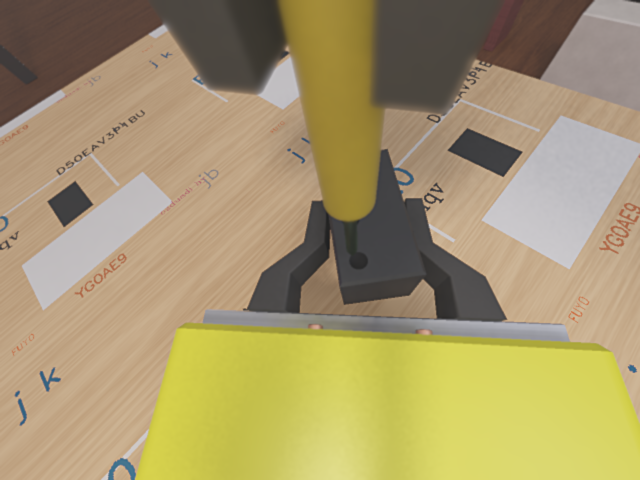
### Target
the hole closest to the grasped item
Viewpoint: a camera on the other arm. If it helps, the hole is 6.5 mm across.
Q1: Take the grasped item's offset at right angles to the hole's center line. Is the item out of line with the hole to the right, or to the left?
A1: left
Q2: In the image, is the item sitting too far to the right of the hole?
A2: No
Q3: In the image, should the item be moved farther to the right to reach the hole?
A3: Yes
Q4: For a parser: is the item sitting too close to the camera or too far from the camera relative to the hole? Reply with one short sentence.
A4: It is too far from the camera.
